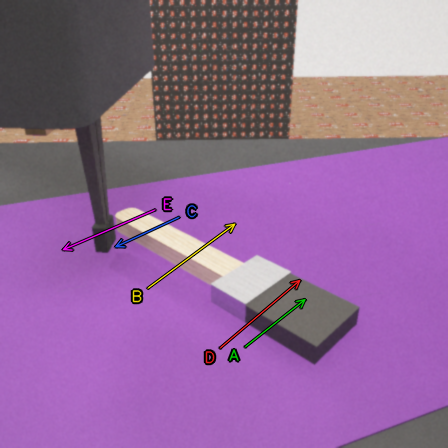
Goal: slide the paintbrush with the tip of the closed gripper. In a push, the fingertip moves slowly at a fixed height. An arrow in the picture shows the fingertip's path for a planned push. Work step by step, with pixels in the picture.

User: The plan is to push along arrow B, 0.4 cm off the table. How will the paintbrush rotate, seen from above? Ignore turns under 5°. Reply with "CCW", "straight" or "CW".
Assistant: Center of mass: (230, 275)
Path: (147, 288) to (234, 224)
Looking along the push, its line passes 3.4 cm left of the center of mass.
Pushing on the left turns it clockwise.
Answer: CW
